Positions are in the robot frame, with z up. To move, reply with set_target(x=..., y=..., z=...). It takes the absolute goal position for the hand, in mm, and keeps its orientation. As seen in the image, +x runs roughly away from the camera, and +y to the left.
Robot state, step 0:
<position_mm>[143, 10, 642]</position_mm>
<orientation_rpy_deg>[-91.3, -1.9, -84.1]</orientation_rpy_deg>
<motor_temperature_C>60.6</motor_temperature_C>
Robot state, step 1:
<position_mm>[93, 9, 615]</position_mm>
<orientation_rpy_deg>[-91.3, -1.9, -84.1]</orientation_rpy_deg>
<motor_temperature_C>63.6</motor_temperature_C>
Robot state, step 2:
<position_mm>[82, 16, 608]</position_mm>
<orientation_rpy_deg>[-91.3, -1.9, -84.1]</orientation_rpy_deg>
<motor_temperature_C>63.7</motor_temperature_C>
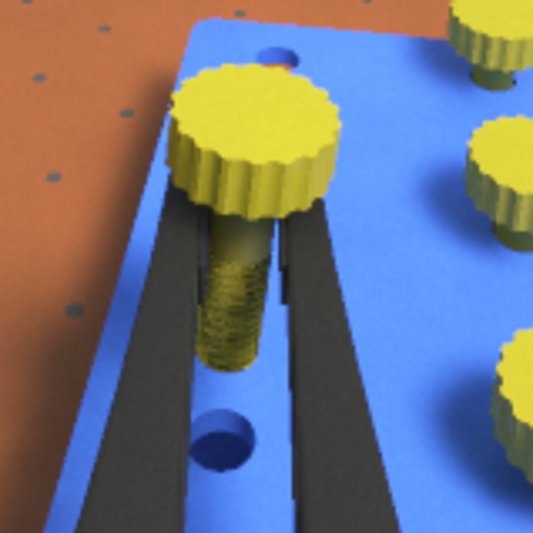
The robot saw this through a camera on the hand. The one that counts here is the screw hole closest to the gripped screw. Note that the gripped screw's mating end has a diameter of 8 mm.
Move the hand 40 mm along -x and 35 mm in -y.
set_target(x=42, y=-19, z=608)

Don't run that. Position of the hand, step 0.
[143, 10, 642]

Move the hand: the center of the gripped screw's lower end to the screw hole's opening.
set_target(x=81, y=16, z=595)
